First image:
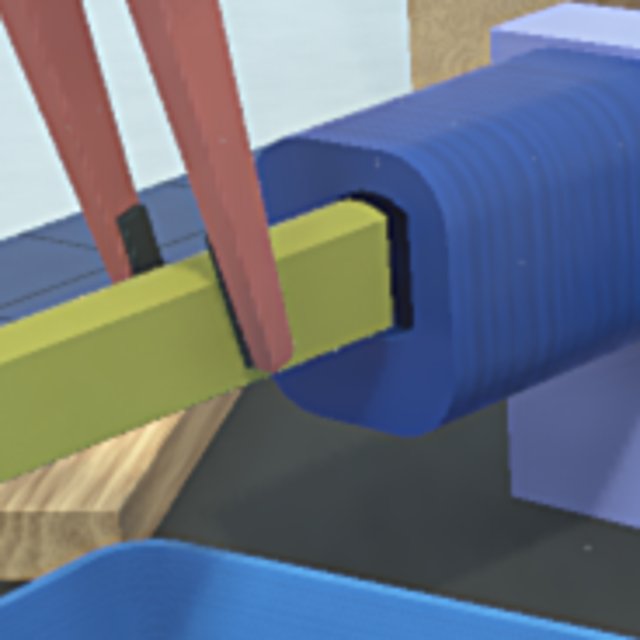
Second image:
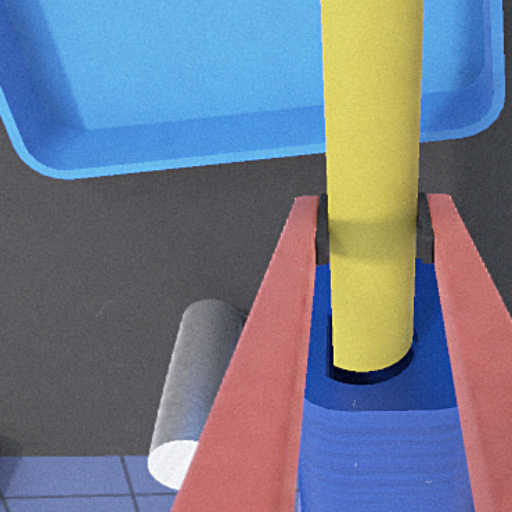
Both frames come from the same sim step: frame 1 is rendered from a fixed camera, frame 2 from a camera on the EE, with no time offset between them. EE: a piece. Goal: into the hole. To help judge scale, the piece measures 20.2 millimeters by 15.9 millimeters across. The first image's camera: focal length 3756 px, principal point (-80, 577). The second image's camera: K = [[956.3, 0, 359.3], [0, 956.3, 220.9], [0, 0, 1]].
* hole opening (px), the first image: (374, 265)
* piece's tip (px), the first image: (365, 264)
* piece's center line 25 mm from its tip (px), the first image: (248, 309)
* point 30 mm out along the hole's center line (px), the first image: (235, 319)
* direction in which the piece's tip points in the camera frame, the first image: [0.75, -0.31, 0.59]
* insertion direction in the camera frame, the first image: [0.75, -0.31, 0.59]
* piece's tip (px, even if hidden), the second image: (362, 338)
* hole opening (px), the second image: (362, 342)
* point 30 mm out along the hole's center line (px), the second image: (359, 228)
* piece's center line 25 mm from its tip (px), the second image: (362, 243)
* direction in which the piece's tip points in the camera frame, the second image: [0.01, 0.79, 0.61]
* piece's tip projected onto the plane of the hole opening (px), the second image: (363, 345)
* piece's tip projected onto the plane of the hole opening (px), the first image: (373, 261)
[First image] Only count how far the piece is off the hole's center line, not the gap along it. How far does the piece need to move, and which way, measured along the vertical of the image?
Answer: 0.7 mm toward the bottom
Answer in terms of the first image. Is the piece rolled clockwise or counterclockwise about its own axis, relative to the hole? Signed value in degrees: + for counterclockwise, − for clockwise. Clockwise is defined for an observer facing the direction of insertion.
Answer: 0
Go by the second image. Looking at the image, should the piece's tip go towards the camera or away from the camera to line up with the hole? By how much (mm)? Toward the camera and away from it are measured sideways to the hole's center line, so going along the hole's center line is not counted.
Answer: 0.7 mm away
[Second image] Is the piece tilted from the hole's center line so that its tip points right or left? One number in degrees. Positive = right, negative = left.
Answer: 0
